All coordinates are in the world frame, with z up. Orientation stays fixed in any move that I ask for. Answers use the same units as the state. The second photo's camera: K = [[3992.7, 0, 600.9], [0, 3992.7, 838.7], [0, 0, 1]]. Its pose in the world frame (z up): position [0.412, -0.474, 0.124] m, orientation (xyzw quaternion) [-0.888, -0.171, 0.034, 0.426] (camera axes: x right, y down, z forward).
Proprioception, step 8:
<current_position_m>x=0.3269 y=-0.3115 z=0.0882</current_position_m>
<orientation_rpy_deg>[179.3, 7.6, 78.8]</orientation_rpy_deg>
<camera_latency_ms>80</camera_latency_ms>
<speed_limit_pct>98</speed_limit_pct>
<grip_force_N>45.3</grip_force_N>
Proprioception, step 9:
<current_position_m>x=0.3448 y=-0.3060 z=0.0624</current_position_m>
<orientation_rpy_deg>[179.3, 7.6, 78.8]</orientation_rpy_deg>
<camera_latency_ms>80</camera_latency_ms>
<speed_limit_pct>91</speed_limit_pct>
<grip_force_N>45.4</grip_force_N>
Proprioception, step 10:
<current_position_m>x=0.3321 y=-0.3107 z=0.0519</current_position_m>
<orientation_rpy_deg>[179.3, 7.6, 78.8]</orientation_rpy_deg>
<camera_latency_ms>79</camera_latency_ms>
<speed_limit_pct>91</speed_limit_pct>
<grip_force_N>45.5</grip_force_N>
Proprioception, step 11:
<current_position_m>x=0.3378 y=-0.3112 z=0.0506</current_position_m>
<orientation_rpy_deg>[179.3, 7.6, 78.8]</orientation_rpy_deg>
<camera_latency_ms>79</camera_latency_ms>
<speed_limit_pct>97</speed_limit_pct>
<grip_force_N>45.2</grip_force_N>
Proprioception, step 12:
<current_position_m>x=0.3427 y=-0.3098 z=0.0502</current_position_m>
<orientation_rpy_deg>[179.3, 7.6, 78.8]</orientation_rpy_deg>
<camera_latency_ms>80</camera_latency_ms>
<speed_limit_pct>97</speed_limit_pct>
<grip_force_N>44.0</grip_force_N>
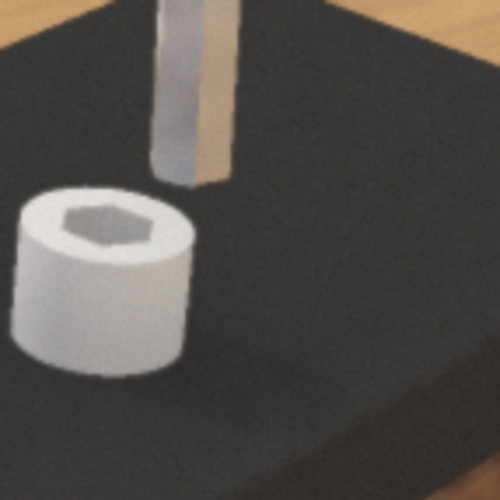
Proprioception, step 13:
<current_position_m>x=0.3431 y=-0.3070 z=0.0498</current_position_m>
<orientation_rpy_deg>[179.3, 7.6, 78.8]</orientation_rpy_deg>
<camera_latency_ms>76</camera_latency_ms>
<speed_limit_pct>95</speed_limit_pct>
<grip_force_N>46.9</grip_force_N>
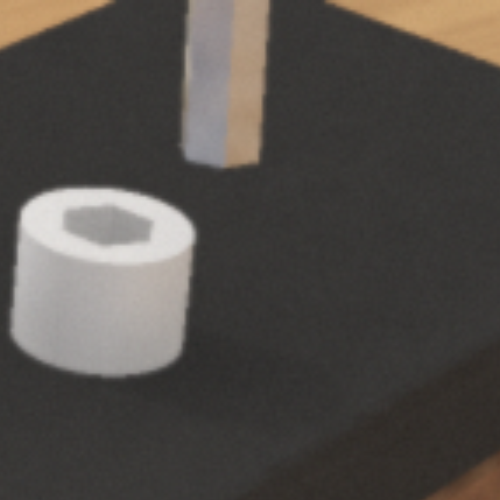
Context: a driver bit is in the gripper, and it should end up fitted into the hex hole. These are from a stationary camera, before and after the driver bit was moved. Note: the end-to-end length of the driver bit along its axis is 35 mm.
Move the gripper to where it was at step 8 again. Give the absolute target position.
x=0.3269 y=-0.3115 z=0.0882
